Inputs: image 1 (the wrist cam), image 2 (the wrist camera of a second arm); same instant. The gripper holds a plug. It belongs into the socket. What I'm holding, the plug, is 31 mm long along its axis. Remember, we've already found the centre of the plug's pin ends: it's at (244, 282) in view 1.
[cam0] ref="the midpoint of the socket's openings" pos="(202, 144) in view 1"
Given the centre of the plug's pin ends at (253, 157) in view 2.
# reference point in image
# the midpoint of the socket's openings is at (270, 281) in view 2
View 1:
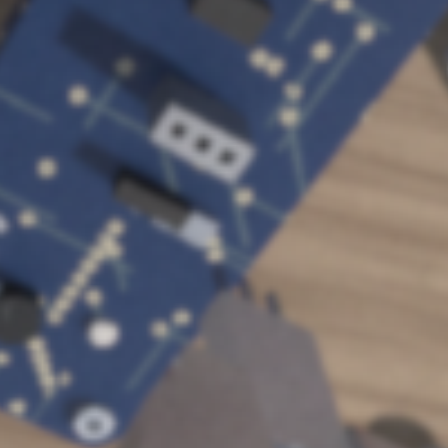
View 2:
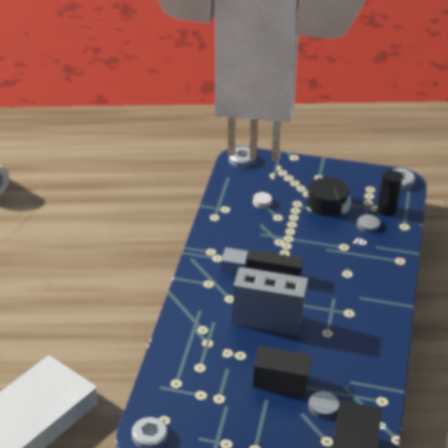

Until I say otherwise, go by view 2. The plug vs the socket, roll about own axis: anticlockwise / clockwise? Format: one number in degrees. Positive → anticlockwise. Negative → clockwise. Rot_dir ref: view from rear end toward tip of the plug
1

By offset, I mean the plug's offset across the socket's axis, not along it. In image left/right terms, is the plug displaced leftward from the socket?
Yes

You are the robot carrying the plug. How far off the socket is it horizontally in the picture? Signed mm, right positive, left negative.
-5 mm

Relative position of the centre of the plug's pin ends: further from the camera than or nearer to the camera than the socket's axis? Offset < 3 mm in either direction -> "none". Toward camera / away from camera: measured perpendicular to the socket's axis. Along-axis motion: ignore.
further

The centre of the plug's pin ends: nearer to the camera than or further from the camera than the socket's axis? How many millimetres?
4 mm further

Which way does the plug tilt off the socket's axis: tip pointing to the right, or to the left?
right

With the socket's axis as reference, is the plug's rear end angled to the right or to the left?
left
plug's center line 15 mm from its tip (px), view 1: (266, 363)
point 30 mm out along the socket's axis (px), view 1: (228, 276)
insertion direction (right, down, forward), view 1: [-0.01, -0.60, 0.80]
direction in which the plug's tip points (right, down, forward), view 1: [-0.05, -0.61, 0.79]
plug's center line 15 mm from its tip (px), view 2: (255, 72)
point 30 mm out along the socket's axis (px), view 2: (286, 133)
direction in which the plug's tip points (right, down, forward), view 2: [0.07, 0.74, 0.67]
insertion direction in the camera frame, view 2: [0.03, 0.73, 0.68]
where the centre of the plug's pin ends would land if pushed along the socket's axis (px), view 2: (244, 265)
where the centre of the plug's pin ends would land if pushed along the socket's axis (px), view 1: (223, 183)

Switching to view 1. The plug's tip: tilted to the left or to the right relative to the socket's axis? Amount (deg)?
2 degrees left

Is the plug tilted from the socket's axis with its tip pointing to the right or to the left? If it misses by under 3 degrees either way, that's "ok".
ok

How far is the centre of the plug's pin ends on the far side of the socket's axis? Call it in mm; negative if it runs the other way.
6

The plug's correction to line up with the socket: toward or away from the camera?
Toward

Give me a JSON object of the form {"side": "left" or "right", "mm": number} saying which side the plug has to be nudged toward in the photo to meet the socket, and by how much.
{"side": "left", "mm": 2}

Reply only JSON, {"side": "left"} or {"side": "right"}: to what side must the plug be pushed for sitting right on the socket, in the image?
{"side": "left"}
